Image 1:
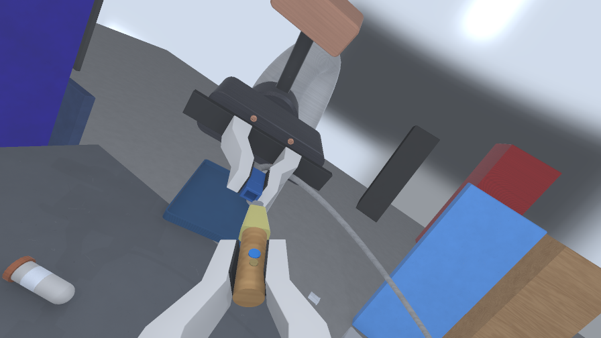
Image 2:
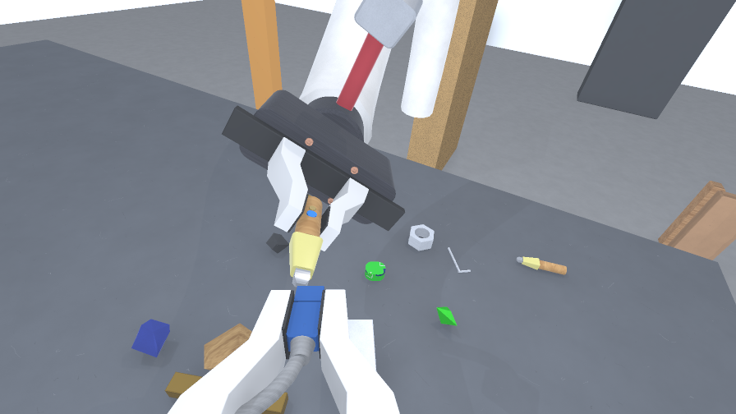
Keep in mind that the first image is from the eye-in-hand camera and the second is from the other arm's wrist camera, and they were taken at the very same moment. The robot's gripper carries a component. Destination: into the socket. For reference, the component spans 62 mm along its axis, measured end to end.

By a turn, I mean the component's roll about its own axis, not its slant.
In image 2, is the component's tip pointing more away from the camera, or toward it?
Toward

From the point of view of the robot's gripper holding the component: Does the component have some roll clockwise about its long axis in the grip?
Yes

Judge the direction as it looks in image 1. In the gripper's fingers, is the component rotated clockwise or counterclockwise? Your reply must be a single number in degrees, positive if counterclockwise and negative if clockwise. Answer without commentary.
-15
